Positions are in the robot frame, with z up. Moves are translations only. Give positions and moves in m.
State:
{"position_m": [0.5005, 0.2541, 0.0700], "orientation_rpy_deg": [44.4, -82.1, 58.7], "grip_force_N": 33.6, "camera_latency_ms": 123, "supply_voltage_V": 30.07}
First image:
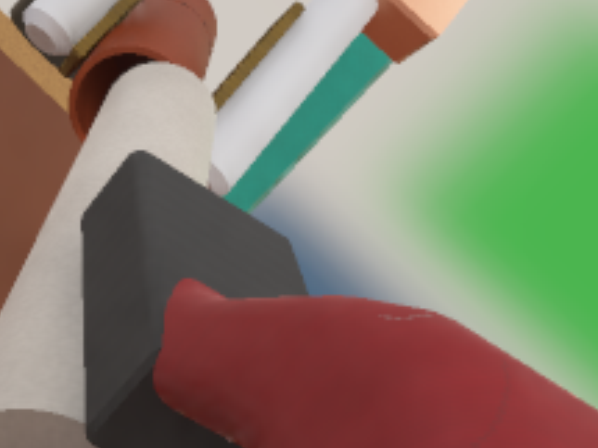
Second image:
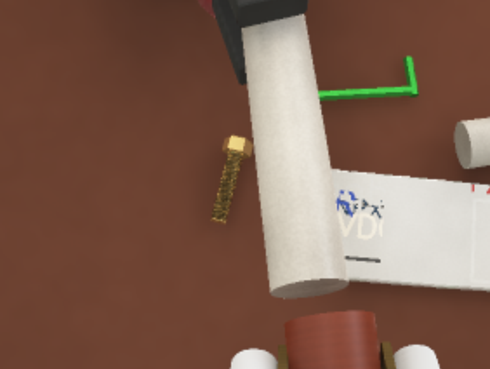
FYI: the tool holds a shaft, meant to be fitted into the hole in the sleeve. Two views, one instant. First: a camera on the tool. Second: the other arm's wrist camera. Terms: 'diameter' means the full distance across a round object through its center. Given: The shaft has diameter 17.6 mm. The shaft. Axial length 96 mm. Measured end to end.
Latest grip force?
33.6 N
